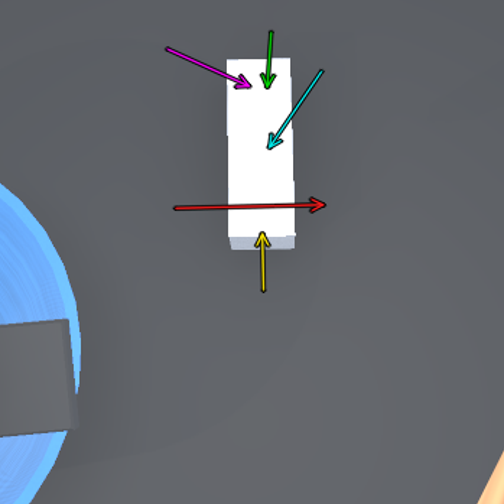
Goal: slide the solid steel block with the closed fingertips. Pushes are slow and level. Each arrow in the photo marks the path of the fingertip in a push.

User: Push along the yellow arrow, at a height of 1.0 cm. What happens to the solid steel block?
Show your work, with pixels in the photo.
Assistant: The push goes from [263, 290] to [262, 234].
In the photo, it goes mostly up.
The center of mass is at [260, 154].
The push's line passes through the center of mass.
Pushing up, through the center of mass, slides it with almost no turn.
Answer: It slides along with almost no turn.
